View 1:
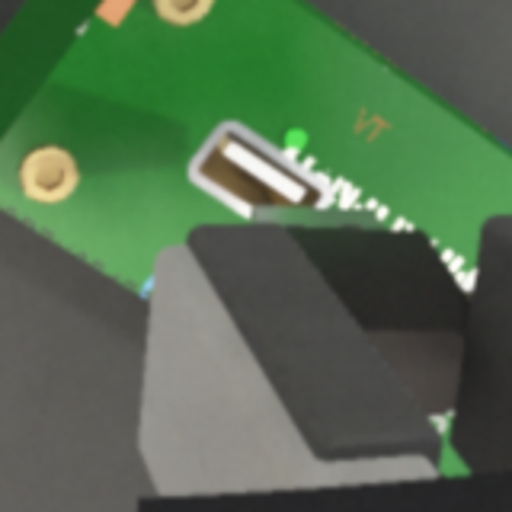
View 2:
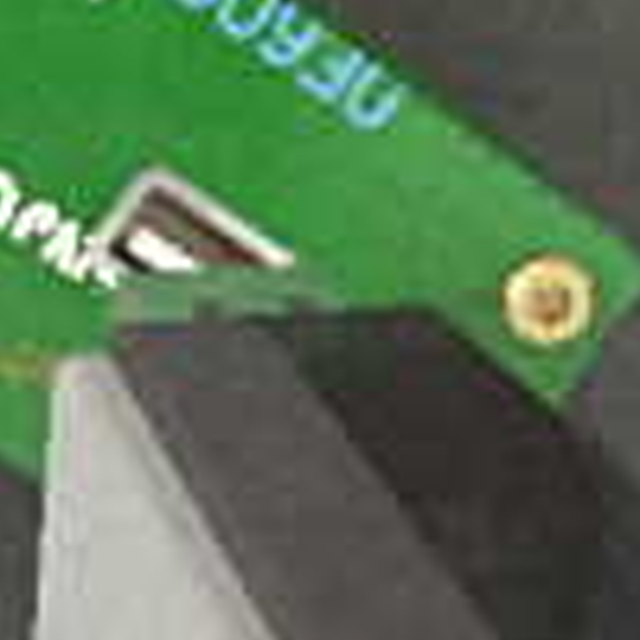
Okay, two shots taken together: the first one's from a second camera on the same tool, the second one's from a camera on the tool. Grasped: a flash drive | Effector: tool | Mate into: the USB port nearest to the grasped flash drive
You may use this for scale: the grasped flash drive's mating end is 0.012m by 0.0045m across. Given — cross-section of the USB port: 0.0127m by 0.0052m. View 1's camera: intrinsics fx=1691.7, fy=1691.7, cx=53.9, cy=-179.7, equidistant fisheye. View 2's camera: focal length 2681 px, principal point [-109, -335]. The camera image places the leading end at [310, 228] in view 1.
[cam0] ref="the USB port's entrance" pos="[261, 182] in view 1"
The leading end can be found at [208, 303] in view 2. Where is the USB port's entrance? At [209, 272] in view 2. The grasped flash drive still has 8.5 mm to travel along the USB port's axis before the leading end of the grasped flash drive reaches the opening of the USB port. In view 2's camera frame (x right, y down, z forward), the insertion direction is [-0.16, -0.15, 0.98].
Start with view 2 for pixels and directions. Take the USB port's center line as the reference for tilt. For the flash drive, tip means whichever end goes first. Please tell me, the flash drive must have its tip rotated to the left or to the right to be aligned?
To the right.

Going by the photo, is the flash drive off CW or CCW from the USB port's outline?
It's off 33° CCW.

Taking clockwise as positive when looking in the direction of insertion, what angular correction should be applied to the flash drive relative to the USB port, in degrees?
33°

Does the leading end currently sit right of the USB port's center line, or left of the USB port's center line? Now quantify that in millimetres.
2.5 mm left

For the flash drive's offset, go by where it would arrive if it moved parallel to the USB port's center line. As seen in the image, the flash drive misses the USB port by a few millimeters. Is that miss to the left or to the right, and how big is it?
To the left, 2.5 mm

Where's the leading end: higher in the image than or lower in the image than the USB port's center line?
Higher

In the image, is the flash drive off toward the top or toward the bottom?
Top

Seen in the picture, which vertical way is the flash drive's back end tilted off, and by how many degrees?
Down, 2°
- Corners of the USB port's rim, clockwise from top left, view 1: [228, 128], [325, 193], [293, 234], [195, 171]
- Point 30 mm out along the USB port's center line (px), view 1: [359, 310]
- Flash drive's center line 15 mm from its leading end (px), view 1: [340, 290]
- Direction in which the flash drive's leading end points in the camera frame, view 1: [-0.03, -0.13, 0.99]
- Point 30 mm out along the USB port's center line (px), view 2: [374, 499]
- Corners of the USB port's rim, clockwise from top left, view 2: [153, 182], [315, 292], [264, 361], [102, 252]
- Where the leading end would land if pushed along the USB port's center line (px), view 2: [170, 249]
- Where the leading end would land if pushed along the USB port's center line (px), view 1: [284, 196]

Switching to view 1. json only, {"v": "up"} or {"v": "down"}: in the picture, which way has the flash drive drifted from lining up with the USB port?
{"v": "down"}
